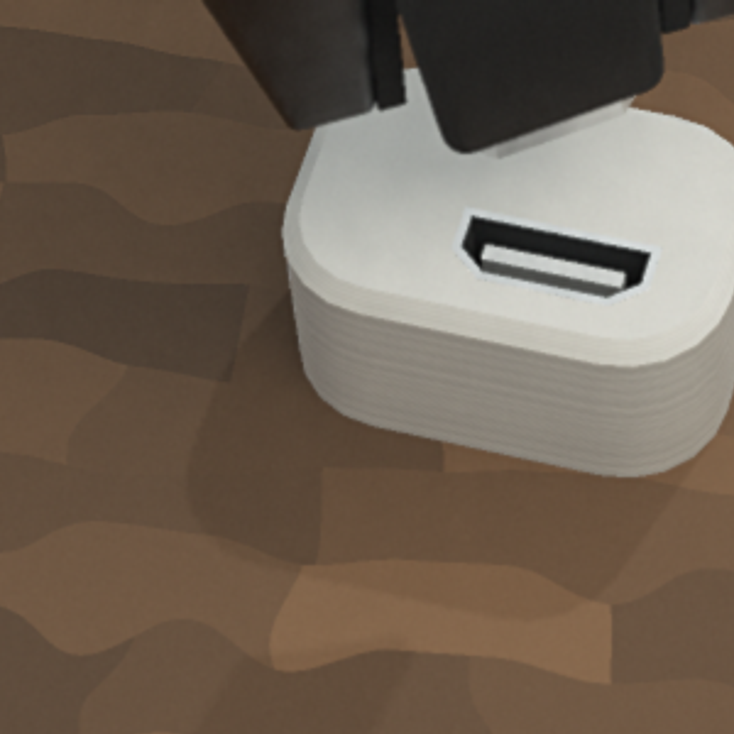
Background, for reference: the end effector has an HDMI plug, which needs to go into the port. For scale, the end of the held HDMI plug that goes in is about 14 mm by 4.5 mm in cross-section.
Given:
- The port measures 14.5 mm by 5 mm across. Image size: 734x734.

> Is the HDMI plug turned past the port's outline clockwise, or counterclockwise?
counterclockwise
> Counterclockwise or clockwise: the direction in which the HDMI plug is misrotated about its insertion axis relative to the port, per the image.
counterclockwise
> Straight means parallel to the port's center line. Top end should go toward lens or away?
away
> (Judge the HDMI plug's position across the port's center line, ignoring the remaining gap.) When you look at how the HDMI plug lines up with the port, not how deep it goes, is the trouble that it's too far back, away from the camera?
Yes
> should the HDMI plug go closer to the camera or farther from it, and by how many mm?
closer to the camera, 2.0 mm
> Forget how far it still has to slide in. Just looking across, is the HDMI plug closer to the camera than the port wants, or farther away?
farther away
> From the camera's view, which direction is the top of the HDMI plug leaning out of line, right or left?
Left
